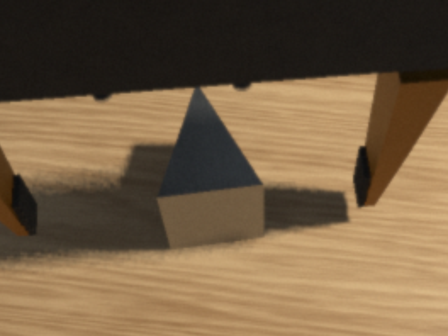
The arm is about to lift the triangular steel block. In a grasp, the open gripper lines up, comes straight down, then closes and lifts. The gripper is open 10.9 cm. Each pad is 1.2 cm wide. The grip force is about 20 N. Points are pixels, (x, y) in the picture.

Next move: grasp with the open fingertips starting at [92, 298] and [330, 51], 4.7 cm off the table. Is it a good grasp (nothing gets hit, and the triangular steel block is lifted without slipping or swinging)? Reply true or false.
false
